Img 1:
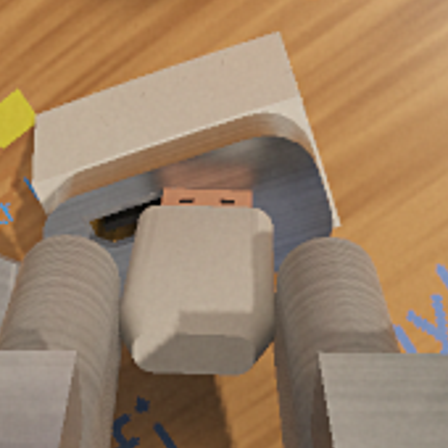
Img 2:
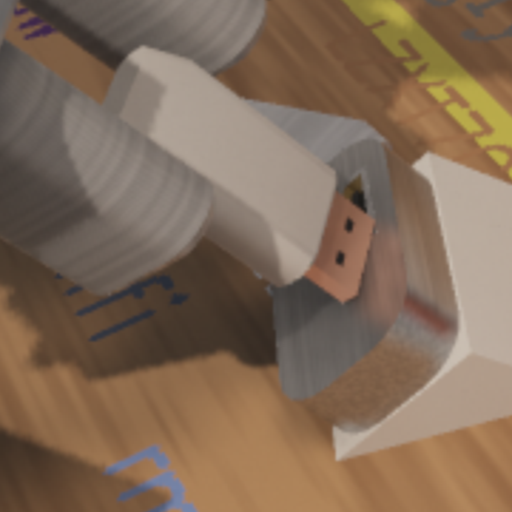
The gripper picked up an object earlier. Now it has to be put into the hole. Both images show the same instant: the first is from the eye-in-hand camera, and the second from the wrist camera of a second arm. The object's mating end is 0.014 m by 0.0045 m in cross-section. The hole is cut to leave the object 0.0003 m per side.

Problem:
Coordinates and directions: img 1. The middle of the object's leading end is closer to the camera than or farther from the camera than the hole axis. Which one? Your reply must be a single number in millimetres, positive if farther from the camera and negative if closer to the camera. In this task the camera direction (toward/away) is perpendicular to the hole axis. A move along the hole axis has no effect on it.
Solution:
-4
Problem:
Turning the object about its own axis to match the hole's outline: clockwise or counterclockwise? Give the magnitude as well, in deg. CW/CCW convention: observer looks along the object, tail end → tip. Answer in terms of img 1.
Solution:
20 degrees counterclockwise
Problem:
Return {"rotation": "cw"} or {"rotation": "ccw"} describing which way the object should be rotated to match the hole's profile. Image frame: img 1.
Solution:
{"rotation": "ccw"}
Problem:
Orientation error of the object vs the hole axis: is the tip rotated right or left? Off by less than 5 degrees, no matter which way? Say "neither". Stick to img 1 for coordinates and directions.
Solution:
neither
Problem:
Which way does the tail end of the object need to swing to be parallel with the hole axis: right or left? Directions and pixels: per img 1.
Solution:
Right
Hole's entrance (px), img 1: [135, 220]
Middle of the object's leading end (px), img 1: [207, 201]
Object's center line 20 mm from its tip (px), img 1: [202, 265]
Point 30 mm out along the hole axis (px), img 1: [122, 321]
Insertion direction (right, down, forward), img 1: [0.02, -0.59, 0.81]
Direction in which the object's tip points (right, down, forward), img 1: [0.06, -0.61, 0.79]
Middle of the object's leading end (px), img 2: [356, 264]
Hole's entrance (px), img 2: [353, 212]
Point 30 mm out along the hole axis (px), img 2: [192, 96]
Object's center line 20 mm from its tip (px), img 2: [247, 184]
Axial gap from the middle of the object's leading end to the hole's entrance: 0 mm
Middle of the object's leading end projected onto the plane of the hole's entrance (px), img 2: [358, 265]
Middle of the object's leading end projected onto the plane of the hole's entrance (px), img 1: [207, 200]
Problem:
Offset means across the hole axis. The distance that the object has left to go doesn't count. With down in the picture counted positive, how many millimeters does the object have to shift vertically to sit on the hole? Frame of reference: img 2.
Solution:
-6 mm
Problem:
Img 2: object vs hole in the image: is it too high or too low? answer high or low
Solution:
low
